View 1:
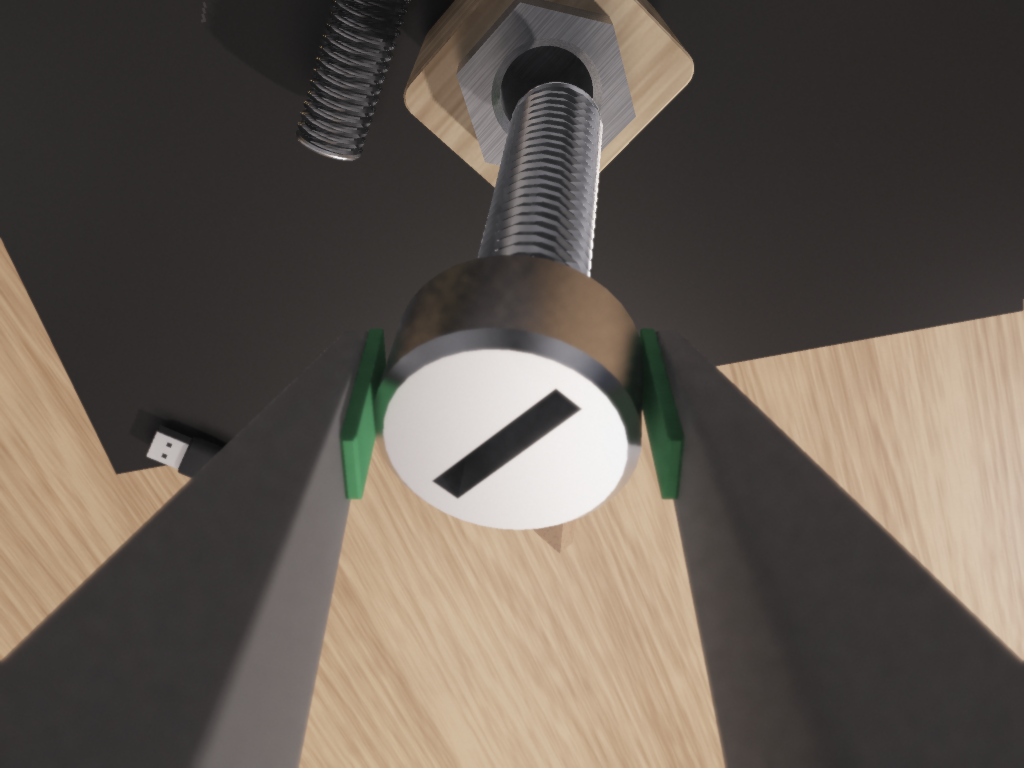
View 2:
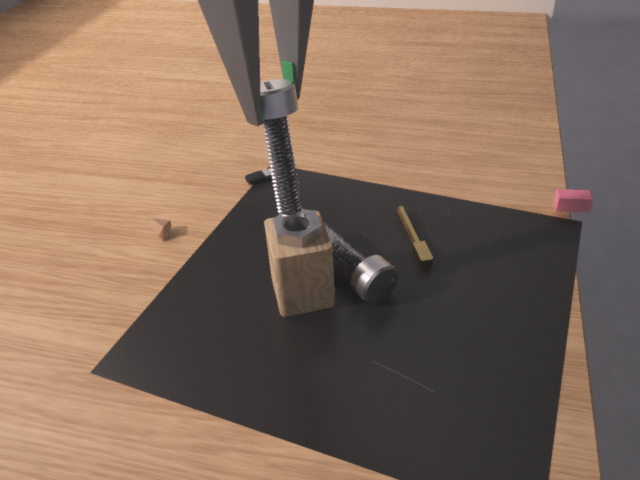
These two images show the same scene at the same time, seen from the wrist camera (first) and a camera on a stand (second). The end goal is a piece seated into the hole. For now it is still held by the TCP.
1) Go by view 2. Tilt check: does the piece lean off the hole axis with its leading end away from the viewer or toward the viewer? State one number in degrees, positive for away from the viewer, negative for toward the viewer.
-11.4
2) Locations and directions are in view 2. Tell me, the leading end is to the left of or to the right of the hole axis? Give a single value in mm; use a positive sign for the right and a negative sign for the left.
-3.9
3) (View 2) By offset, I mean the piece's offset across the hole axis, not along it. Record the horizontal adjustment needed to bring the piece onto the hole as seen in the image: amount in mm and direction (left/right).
3.9 mm right
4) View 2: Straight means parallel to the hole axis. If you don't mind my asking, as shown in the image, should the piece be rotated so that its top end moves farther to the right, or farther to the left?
Its top end should move 4.0° farther to the right.
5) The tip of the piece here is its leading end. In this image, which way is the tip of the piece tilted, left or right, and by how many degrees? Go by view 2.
Right, 4.0 degrees
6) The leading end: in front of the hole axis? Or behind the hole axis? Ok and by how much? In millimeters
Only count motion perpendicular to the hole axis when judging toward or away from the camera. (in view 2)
0.6 mm behind
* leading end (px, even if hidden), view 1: (557, 123)
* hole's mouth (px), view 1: (547, 95)
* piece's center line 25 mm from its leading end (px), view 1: (548, 179)
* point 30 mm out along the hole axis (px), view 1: (551, 132)
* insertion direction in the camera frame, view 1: [0.00, -0.49, 0.87]
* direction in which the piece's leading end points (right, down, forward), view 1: [0.11, -0.64, 0.76]
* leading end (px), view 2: (290, 211)
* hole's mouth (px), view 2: (296, 222)
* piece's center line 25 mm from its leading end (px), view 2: (285, 183)
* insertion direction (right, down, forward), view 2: [0.04, 0.78, 0.62]
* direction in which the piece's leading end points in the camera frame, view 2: [0.13, 0.88, 0.46]
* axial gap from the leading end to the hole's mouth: 10.4 mm
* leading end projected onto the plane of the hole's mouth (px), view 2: (291, 222)
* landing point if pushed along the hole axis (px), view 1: (555, 111)
